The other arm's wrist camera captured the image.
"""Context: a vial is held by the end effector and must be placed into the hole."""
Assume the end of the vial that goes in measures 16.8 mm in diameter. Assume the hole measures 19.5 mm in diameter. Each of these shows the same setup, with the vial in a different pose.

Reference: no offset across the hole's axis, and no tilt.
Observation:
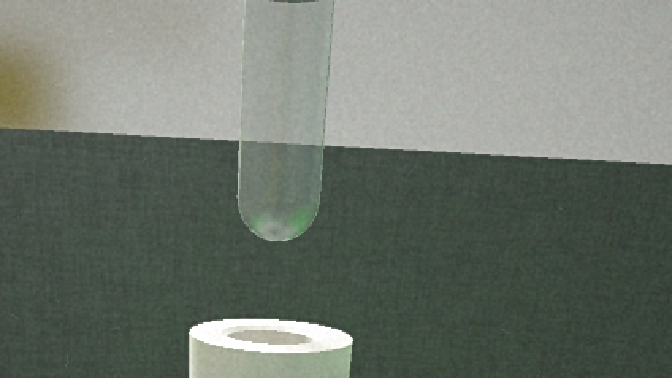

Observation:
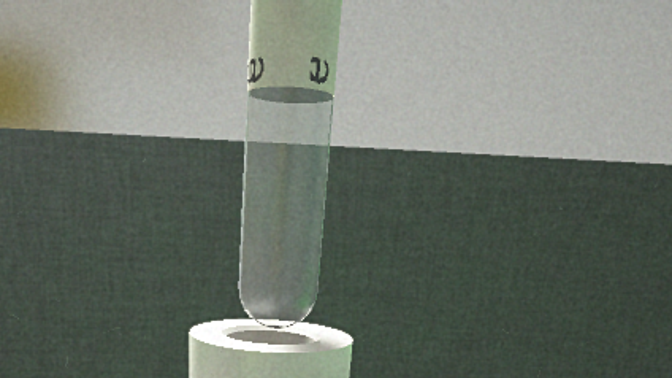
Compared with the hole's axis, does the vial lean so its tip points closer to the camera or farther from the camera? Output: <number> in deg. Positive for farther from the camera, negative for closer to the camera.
0

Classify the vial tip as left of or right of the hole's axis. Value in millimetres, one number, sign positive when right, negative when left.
0.9

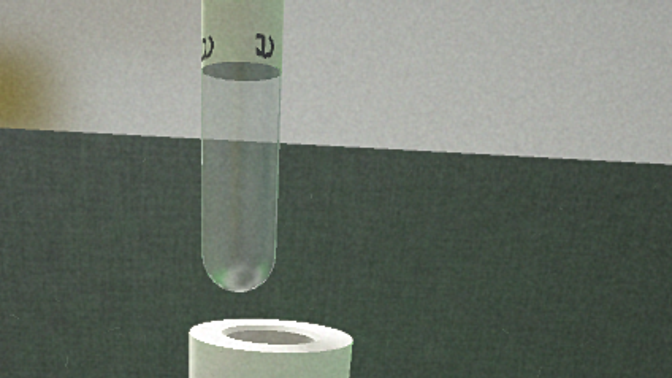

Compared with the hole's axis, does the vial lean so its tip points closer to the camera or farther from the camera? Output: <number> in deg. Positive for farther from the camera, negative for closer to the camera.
-1

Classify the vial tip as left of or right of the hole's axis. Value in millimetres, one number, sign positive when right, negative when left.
-7.7

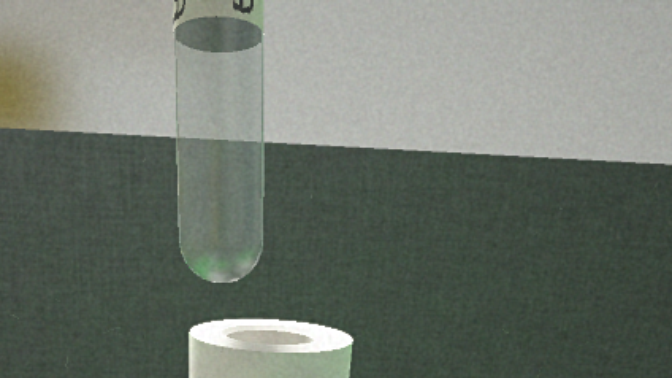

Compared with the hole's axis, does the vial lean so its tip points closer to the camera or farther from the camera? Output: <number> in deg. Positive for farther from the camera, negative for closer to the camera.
-6

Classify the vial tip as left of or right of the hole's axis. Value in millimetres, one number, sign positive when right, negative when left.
-10.7

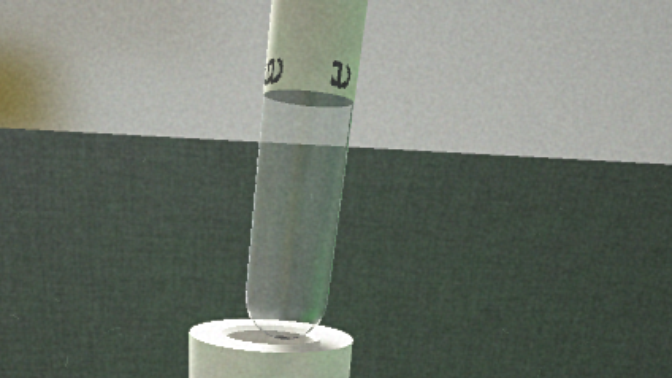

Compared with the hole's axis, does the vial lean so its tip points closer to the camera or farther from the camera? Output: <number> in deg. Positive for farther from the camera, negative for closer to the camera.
1

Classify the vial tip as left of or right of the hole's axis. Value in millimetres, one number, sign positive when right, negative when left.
2.4

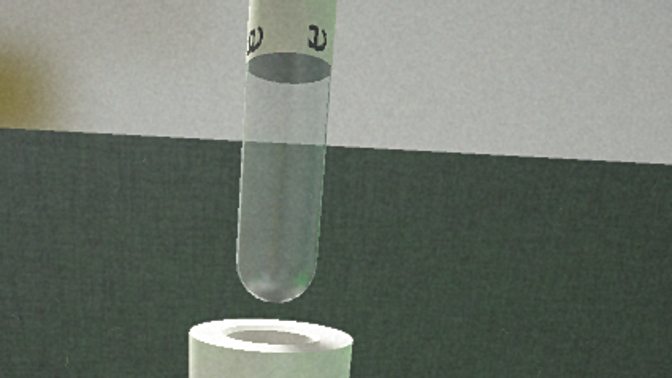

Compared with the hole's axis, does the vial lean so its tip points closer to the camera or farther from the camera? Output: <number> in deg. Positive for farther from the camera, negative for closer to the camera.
-7

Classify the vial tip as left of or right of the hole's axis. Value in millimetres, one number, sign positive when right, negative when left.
0.2

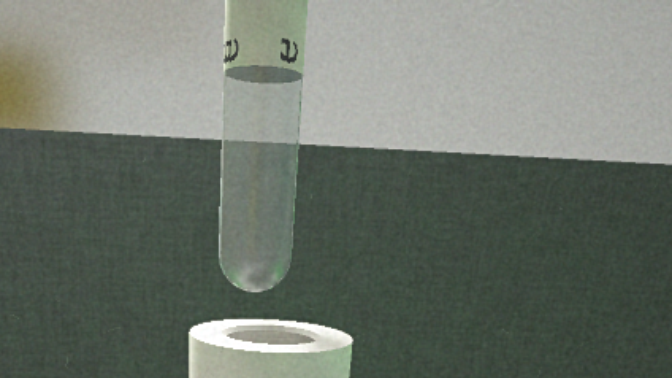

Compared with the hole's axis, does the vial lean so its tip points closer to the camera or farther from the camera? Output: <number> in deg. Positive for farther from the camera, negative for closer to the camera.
0

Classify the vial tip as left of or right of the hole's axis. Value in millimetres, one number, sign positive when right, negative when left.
-4.4
